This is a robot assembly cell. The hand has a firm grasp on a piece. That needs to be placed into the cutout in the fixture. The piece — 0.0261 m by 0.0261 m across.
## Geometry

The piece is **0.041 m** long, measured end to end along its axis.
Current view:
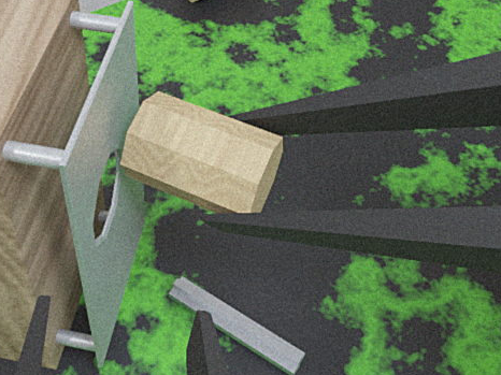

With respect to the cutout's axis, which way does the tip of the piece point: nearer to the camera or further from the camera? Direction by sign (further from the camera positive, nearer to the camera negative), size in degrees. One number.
8.0
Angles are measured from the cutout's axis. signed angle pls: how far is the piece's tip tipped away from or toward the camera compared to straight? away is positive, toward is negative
+8.0°
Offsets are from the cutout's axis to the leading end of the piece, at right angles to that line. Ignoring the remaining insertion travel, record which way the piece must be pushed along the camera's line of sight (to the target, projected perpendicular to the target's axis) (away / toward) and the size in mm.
Toward, 5.8 mm
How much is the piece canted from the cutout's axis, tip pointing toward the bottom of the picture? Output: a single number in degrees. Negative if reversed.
-11.6
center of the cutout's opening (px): (108, 196)
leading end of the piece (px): (143, 133)
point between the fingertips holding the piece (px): (218, 173)
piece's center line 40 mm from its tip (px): (262, 180)
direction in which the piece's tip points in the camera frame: [-0.90, -0.32, 0.28]
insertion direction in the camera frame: [-0.98, -0.15, 0.13]
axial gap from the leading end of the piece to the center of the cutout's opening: 5.9 mm
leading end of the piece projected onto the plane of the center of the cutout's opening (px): (124, 130)
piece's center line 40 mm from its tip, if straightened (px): (270, 155)
